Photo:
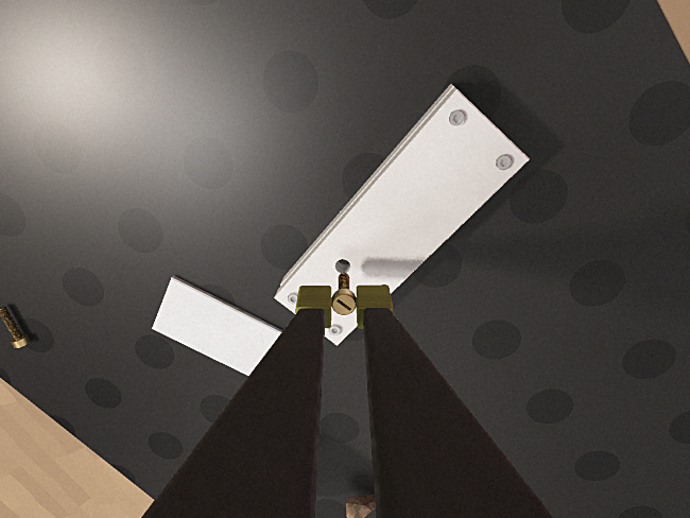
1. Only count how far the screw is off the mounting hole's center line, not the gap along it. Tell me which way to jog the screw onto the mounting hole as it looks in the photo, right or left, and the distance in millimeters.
Left, 1.2 millimeters
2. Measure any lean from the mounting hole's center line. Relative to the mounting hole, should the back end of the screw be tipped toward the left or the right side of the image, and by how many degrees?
Toward the left side, 5 degrees
